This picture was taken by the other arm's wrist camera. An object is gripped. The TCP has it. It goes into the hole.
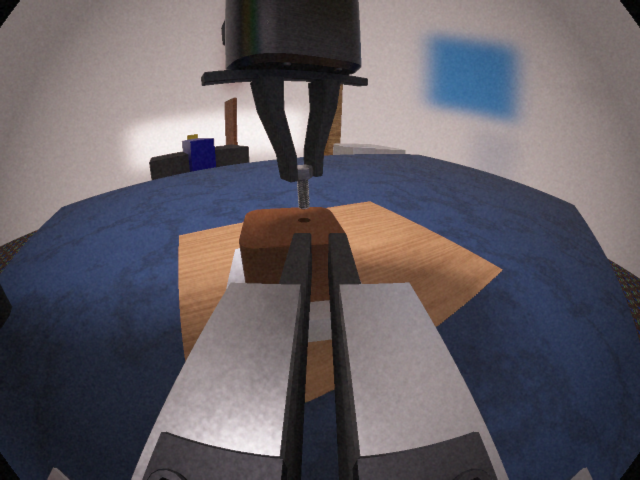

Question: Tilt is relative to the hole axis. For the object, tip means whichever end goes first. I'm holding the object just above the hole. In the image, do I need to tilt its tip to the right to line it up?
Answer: No

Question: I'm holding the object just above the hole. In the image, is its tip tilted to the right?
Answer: Yes

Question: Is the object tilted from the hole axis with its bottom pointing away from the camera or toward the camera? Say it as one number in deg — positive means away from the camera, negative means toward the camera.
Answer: 2
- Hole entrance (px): (304, 220)
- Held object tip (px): (304, 207)
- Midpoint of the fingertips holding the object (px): (301, 176)
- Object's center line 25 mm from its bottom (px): (302, 172)
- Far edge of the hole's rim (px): (304, 217)
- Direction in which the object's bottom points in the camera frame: [0.03, 0.87, 0.49]
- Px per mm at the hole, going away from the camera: 0.5
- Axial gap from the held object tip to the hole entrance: 8 mm
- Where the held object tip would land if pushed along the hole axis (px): (304, 218)
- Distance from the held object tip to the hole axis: 3 mm
